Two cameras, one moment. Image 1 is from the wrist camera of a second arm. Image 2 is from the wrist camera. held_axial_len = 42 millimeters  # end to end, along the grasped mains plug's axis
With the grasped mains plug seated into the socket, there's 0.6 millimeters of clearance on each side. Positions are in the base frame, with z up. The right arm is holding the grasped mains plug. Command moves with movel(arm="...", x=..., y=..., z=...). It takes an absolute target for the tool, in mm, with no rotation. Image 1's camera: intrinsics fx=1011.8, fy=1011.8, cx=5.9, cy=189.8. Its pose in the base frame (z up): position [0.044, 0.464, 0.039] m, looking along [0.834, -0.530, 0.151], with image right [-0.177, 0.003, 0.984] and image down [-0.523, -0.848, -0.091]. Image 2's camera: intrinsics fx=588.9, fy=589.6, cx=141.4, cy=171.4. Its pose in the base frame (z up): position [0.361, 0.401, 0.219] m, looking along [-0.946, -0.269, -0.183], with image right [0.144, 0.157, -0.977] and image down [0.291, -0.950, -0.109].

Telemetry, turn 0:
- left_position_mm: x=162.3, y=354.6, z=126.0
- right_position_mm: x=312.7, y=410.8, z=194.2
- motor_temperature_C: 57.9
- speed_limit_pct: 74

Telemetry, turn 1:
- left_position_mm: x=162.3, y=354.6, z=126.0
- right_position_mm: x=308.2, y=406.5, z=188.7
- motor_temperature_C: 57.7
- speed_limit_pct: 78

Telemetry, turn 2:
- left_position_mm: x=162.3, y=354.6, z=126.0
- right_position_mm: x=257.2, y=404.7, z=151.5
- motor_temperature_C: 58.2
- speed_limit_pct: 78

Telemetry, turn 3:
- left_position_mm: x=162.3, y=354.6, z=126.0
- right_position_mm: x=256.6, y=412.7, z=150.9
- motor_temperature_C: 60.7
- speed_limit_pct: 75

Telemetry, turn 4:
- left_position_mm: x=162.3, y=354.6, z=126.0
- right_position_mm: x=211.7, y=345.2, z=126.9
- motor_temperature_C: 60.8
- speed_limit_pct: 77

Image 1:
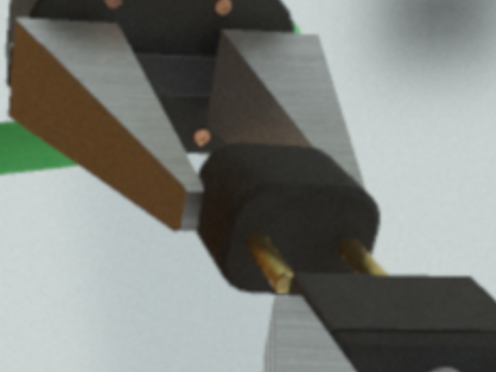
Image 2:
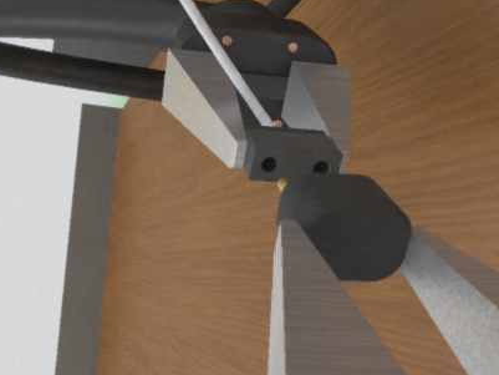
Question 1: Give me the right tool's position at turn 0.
x=312.7, y=410.8, z=194.2

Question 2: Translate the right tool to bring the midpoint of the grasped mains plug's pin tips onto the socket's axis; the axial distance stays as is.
movel(arm="right", x=211.6, y=346.4, z=129.7)
